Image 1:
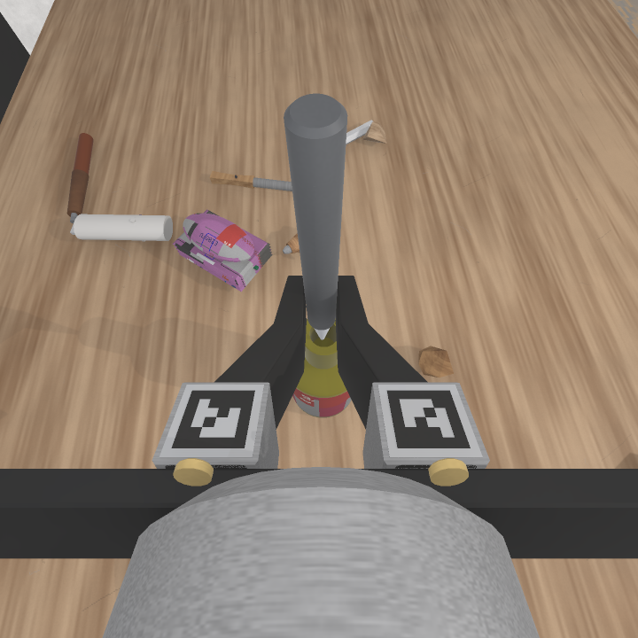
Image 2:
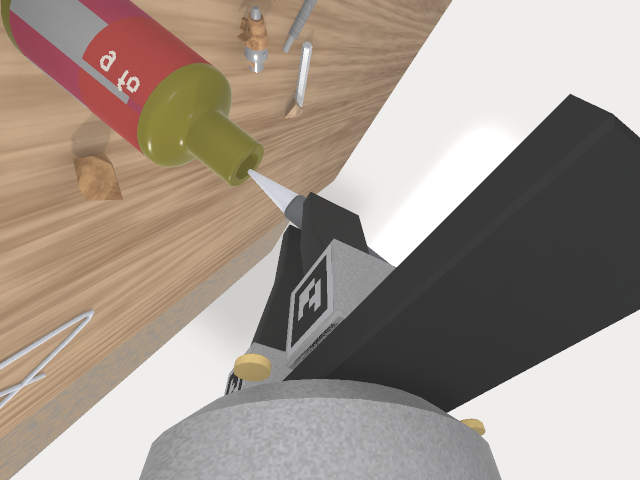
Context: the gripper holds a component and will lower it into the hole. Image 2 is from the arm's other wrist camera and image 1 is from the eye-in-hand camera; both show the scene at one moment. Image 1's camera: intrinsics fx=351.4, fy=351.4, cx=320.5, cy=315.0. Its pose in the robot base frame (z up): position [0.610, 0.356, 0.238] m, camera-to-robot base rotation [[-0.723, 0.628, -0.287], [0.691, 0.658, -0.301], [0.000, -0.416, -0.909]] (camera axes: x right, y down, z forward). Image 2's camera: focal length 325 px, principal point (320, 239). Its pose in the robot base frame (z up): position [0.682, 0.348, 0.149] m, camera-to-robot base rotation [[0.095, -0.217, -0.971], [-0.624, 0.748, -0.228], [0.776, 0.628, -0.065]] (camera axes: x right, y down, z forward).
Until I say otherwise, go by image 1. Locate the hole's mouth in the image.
(324, 333)
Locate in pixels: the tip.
(322, 337)
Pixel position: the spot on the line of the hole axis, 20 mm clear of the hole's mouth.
(324, 312)
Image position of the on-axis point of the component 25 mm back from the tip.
(321, 311)
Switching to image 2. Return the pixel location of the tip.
(249, 170)
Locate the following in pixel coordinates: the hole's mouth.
(247, 166)
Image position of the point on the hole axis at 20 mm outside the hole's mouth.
(290, 201)
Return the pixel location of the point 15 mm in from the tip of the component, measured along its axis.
(282, 197)
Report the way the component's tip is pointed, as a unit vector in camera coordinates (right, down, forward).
[-0.78, -0.62, 0.08]
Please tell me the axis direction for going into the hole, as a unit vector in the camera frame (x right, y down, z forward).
[-0.78, -0.63, 0.06]
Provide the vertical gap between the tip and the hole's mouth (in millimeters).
2
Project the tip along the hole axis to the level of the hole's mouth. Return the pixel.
(243, 166)
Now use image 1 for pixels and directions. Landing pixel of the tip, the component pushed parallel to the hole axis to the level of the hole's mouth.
(322, 340)
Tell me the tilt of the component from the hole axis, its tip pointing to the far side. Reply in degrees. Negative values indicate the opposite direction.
0
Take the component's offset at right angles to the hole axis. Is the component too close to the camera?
Yes.
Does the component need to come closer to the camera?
No.
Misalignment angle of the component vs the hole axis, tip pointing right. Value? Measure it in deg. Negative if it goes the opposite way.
1
